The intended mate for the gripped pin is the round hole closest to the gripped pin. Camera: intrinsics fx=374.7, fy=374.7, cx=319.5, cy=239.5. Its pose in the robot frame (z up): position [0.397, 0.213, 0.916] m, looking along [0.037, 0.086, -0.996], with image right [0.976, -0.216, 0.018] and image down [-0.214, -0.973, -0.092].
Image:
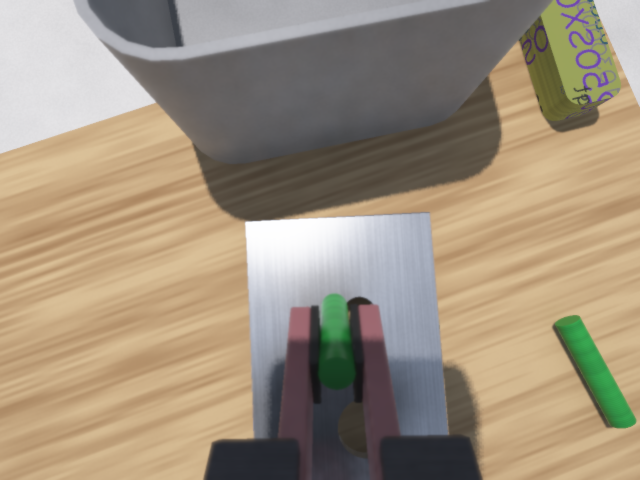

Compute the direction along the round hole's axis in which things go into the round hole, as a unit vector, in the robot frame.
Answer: [0.00, 0.00, -1.00]
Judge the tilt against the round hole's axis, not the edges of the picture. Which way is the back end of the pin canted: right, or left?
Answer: It's canted left.
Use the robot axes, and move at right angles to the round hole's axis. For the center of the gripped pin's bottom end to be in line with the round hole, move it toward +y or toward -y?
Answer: -y
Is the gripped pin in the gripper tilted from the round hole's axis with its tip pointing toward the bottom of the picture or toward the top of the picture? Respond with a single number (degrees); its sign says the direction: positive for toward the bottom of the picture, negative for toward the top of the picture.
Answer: -18
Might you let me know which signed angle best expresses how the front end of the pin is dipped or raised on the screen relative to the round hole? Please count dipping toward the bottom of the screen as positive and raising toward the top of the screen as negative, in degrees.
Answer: -18°
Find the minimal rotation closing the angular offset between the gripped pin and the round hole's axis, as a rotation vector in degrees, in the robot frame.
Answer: [-18, 6, 0]
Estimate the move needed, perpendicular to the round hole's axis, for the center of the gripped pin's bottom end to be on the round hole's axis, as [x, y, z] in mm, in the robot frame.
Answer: [7.5, -4.5, 0.0]
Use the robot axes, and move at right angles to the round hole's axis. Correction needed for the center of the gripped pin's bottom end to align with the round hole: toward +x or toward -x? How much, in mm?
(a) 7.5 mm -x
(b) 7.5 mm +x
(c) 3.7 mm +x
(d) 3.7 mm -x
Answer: b
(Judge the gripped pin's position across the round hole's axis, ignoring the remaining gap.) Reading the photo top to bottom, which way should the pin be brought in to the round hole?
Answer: Toward the bottom
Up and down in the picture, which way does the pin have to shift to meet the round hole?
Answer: Down
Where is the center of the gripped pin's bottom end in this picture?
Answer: (334, 305)
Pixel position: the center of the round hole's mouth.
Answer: (359, 313)
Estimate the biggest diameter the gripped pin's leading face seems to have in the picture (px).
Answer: 25 px
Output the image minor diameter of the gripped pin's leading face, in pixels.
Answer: 24 px
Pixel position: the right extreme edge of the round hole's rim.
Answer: (376, 313)
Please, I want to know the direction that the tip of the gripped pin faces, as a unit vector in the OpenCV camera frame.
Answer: [0.02, -0.23, 0.97]
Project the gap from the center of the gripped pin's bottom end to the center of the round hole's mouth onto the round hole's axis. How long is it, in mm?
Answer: Can't tell exactly when looking along the axis: about 0 to 7 mm. A look from the side would help.
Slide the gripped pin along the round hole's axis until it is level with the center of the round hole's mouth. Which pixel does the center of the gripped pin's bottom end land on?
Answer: (334, 305)
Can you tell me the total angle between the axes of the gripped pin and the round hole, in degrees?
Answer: 19°
